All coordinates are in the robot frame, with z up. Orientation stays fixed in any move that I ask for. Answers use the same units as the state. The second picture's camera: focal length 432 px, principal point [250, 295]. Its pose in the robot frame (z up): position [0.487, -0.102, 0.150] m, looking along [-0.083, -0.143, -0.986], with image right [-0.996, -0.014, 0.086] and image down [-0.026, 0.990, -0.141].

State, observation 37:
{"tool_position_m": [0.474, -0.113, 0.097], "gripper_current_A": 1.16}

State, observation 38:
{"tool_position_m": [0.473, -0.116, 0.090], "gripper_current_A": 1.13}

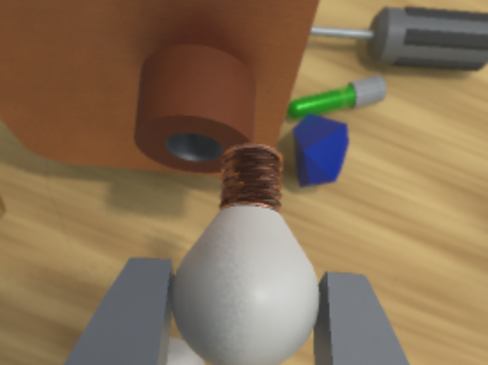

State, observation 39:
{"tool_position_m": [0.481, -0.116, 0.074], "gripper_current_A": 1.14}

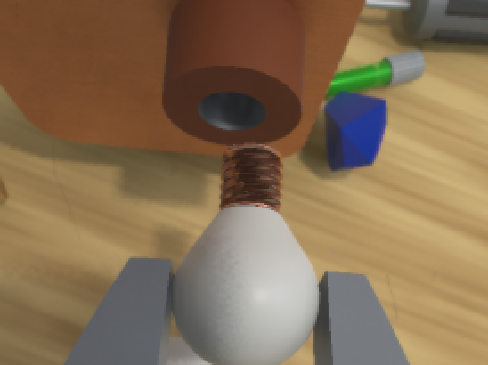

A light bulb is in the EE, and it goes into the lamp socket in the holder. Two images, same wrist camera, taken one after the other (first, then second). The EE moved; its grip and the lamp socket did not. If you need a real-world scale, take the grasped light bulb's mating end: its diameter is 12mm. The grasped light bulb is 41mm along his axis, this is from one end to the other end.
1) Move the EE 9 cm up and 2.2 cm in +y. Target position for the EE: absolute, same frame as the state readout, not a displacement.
[0.481, -0.094, 0.164]

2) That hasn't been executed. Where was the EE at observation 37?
[0.474, -0.113, 0.097]

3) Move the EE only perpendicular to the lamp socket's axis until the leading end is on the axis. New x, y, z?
[0.485, -0.116, 0.073]

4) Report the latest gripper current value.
1.14 A
